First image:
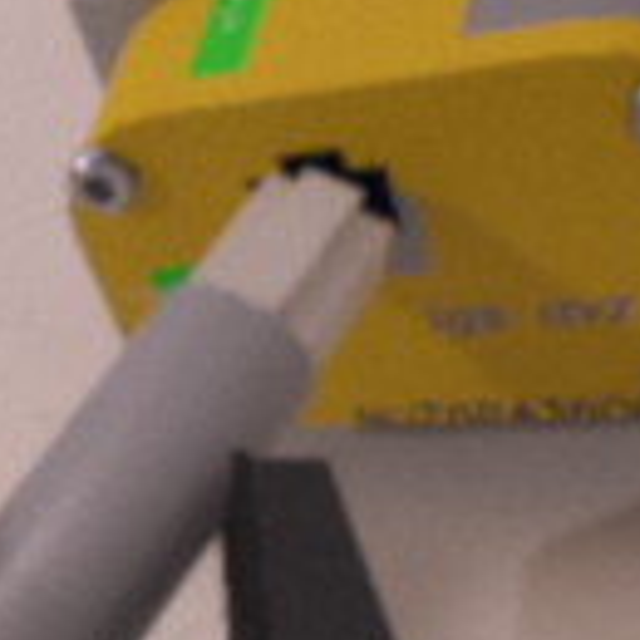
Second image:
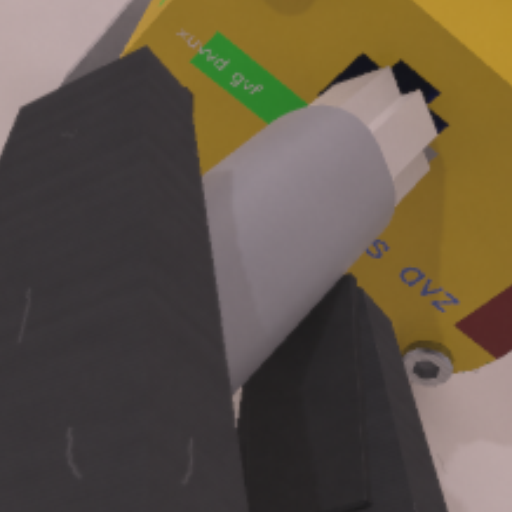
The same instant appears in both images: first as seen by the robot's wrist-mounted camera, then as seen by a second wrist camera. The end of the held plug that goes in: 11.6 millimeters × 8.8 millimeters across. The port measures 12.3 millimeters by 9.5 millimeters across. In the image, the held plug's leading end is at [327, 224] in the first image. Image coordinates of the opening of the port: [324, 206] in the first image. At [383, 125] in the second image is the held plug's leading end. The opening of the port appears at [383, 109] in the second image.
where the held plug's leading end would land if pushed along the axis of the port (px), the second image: [385, 114]

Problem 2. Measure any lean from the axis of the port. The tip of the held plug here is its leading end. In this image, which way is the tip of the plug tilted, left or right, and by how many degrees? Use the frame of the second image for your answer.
Right, 15 degrees
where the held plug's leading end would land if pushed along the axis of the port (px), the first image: [332, 207]

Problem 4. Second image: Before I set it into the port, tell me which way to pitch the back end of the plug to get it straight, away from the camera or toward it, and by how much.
Away from the camera by 10°

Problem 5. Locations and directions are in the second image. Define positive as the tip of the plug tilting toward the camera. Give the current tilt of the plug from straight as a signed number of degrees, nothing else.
-10
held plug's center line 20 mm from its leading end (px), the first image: [207, 388]
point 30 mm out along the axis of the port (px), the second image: [336, 292]
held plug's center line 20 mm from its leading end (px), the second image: [307, 195]

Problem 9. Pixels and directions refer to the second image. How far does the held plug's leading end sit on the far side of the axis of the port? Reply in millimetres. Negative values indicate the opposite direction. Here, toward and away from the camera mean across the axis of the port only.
0.6
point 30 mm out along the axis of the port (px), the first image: [250, 473]

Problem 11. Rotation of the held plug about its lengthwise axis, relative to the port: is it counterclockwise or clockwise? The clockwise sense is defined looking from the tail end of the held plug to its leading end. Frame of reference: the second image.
clockwise
